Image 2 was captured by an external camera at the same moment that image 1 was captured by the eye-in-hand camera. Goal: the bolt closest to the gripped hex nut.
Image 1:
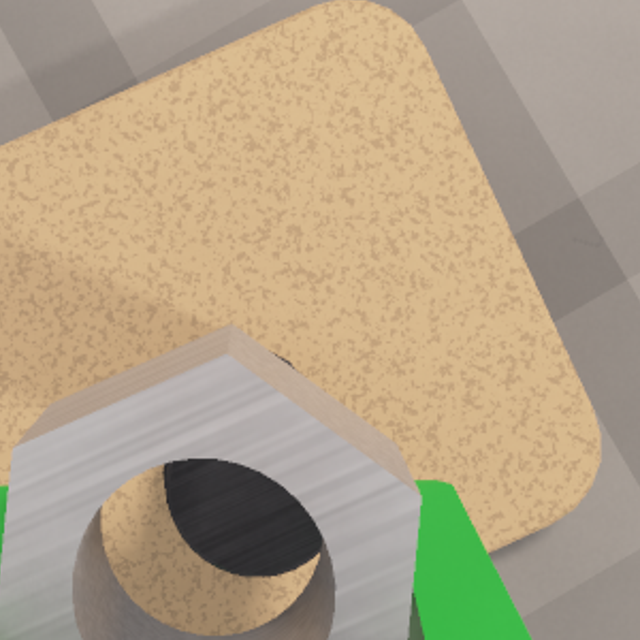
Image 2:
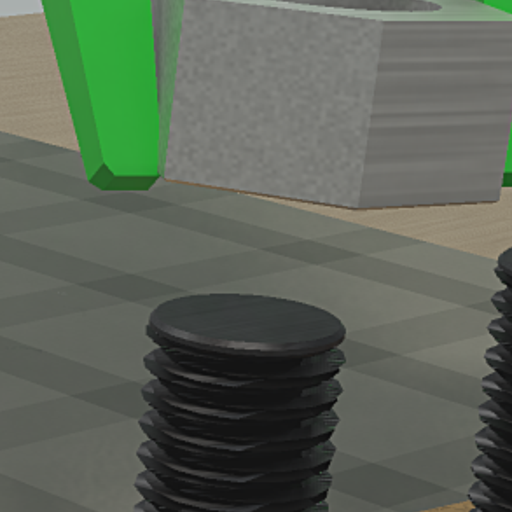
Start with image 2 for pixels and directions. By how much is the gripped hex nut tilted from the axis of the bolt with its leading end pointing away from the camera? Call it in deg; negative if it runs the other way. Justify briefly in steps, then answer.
Leading end at (308, 175)
10 mm back along its center line: (322, 71)
If it were straight, that would be at (318, 71)
The difference has a component of 0.9 px further from the camera
At about 1.8 px/mm, that's 0.9 / 1.8 = 0.5 mm
Its tail end leans asin(0.5 / 10) = 3° that way, so its leading end points nearer to the camera
Answer: -3
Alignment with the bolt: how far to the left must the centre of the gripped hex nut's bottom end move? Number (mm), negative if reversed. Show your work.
Leading end at (308, 175), bolt at (247, 317)
Gap along the axis ≈ 14.2 mm
Pushed straight on, it lands at (294, 316)
Its miss has a component of 46.9 px to the right
Scale that way ≈ 10.28 px/mm
Offset = 46.9 / 10.28 = 4.6 mm
Answer: 4.6
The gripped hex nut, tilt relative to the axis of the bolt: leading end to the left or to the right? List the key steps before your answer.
Leading end at (308, 175)
10 mm back along its center line: (322, 71)
If it were straight, that would be at (318, 71)
The difference has a component of 3.8 px to the right
At about 10.62 px/mm, that's 3.8 / 10.62 = 0.4 mm
Its tail end leans asin(0.4 / 10) = 2° that way, so its leading end points to the left
Answer: Left
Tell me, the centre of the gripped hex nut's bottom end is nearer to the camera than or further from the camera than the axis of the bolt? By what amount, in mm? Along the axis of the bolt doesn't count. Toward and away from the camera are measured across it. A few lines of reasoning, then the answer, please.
Image 2: leading end at (308, 175), bolt at (247, 317)
Image 1: leading end at (211, 523), bolt at (257, 485)
Let g be the gap along the axis, d the offset away from image 2's camera, and s the offset to the right in image 2
s ≈ 4.6 mm
In image 2 it looks 14.1 mm out along the axis: 0.97 g + 0.26 d = 14.1
In image 1 it looks 2.5 mm out along the axis: 0.24 g + 0.83 d - 0.5 s = 2.5
Solving: g = 14.1 mm, d = 1.7 mm
Answer: 1.7 mm further
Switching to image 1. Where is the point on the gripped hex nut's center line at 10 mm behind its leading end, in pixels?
(207, 560)
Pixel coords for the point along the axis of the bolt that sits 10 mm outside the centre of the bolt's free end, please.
(262, 510)
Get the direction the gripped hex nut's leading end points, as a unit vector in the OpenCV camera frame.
[0.06, 0.02, 1.00]
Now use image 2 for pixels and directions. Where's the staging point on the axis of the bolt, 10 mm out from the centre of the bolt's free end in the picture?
(256, 217)
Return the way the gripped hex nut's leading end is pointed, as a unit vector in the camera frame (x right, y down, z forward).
[-0.08, 0.95, 0.31]
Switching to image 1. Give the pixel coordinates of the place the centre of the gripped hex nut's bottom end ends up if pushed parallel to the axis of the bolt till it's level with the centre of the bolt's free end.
(210, 486)
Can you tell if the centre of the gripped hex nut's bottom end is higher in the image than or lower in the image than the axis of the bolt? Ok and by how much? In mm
0.1 mm lower
